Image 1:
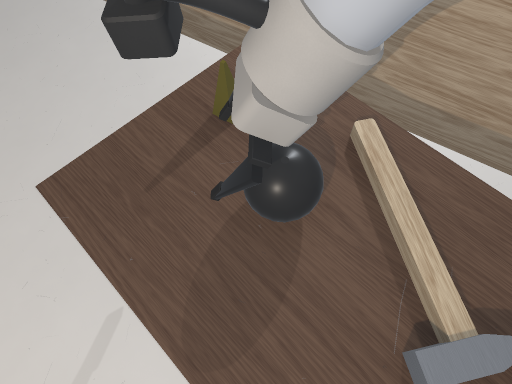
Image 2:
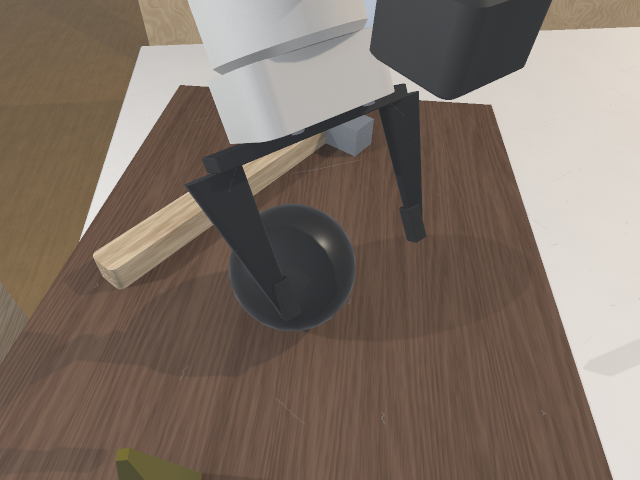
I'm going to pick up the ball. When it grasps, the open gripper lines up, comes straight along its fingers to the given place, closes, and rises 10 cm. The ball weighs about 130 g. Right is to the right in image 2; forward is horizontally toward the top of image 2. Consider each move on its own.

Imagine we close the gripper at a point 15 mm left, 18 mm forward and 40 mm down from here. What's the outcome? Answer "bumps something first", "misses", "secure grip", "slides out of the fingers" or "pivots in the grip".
slides out of the fingers

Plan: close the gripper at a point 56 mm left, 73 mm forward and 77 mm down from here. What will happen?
The fingers miss it, and close on air.

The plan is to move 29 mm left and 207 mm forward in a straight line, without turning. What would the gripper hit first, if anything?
Nothing

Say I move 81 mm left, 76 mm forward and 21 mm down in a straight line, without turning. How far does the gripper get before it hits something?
All the way

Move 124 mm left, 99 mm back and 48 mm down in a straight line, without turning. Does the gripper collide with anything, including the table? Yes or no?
Yes

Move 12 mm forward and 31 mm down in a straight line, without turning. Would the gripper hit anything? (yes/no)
no
